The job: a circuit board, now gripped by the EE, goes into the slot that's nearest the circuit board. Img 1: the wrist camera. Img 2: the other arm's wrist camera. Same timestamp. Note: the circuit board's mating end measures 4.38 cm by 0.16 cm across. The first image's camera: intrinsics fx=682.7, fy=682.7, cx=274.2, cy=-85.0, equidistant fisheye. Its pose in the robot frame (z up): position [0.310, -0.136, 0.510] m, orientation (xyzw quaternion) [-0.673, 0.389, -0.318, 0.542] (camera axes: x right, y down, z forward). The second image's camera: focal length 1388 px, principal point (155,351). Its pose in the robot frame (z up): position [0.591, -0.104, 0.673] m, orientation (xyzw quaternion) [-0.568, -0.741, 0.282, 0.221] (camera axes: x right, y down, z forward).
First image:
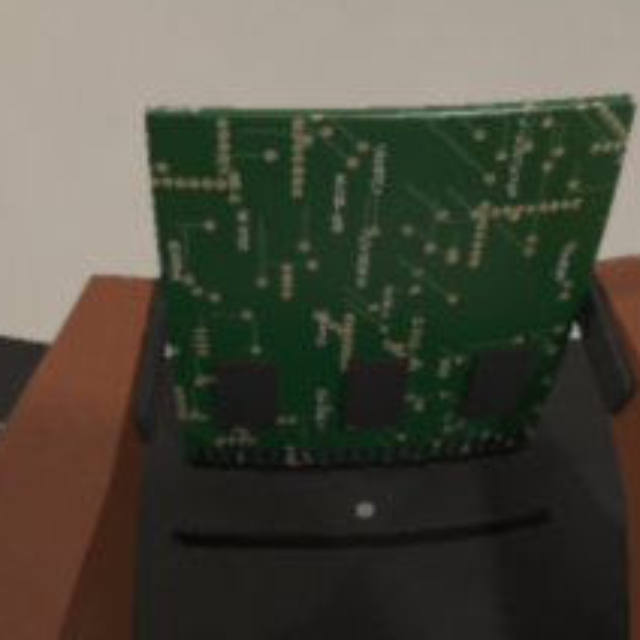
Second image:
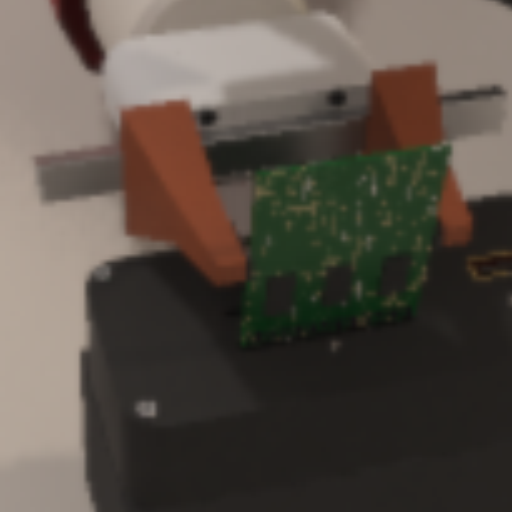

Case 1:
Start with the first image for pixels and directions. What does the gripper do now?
It's lined up and straight, so push it straight in.

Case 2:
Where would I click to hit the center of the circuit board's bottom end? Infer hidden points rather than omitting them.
(361,457)

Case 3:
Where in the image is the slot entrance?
(360,462)

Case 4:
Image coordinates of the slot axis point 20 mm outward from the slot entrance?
(375,372)

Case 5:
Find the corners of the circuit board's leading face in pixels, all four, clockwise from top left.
(190,450), (523,435), (526,444), (188,460)

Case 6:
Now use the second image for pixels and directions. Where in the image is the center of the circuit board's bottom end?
(328,328)

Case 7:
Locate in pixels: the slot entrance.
(328,332)

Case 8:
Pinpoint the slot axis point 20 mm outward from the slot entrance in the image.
(336,273)

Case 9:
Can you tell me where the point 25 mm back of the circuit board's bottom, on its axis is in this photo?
(340,253)

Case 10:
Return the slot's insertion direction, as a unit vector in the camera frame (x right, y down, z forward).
[-0.01, 0.67, 0.74]

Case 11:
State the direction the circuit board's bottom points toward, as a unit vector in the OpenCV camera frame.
[-0.01, 0.67, 0.74]

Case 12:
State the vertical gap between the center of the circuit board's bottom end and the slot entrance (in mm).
1

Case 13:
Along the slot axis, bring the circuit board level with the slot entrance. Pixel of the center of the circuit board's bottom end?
(328,332)

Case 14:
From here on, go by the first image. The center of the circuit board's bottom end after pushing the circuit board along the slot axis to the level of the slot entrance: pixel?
(360,462)
